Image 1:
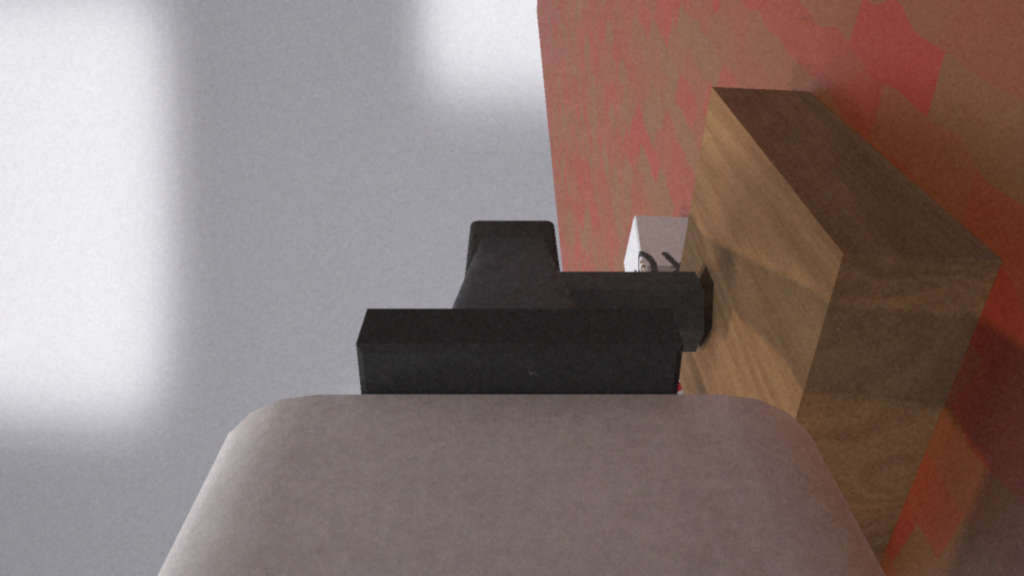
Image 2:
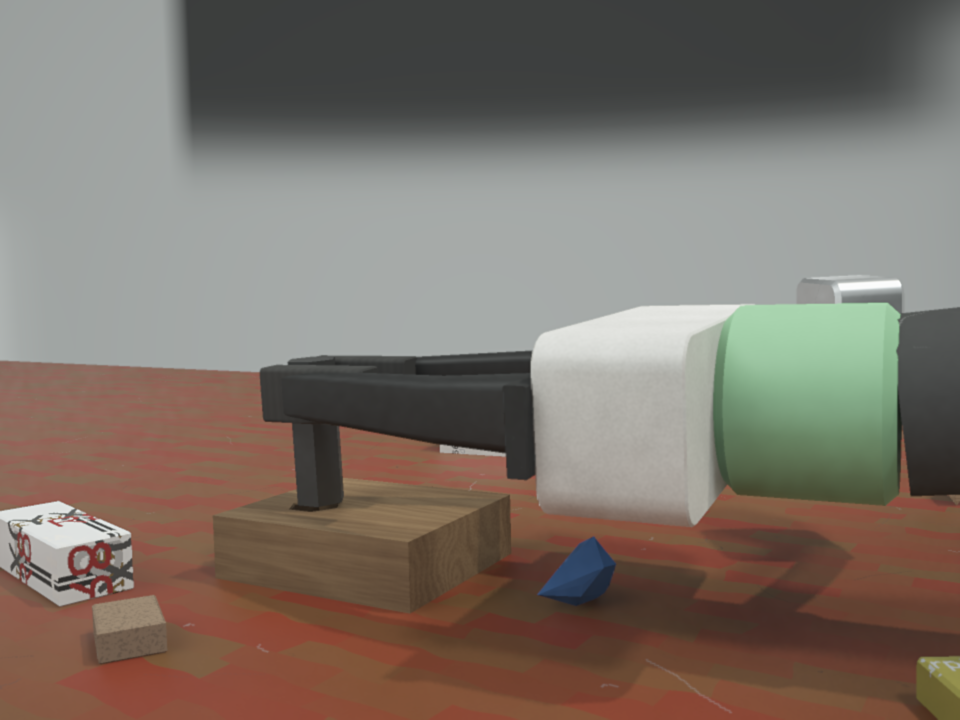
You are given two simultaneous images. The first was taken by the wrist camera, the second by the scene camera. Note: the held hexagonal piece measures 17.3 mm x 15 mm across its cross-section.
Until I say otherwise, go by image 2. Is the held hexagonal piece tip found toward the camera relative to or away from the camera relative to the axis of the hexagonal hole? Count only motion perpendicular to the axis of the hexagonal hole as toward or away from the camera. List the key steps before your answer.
Image 2: tip at (321,500), hexagonal hole at (315,505)
Image 1: tip at (695,311), hexagonal hole at (702,304)
Let g be the gap along the axis, d the offset away from image 2's camera, and s the offset to the right in image 2
s ≈ 2.2 mm
In image 2 it looks 1.6 mm out along the axis: 0.97 g + 0.23 d = 1.6
In image 1 it looks 1.6 mm across the axis (down is positive): -0.99 d - 0.15 s = 1.6
Solving: g = 2.1 mm, d = -1.9 mm
=> Toward
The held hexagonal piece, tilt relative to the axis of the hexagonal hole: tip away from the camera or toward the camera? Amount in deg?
Away, 2 deg
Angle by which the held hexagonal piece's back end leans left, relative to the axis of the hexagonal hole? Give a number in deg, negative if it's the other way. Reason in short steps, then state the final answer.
Tip at (321,500)
30 mm back along its center line: (315,414)
If it were straight, that would be at (318,413)
The difference has a component of 2.9 px left
At about 2.98 px/mm, that's 2.9 / 2.98 = 1.0 mm
Its back end leans asin(1.0 / 30) = 2° that way, so its tip points right
=> 2
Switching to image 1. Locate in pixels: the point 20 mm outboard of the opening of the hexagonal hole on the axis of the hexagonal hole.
(610,300)
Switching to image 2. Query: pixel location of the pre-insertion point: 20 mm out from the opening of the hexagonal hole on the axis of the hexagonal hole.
(312,448)
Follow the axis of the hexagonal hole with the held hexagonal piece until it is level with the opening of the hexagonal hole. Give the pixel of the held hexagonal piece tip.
(321,506)
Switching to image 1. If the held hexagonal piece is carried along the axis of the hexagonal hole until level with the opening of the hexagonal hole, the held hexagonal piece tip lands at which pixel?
(705,311)
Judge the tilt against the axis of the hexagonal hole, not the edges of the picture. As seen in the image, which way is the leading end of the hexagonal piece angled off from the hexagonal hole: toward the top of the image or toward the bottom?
top
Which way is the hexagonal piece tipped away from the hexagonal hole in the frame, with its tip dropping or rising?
rising
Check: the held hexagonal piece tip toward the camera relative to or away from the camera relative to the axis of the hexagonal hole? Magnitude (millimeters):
Toward, 2.4 mm
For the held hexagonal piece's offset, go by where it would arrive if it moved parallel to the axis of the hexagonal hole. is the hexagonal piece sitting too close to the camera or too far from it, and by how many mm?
too close to the camera, 2.4 mm
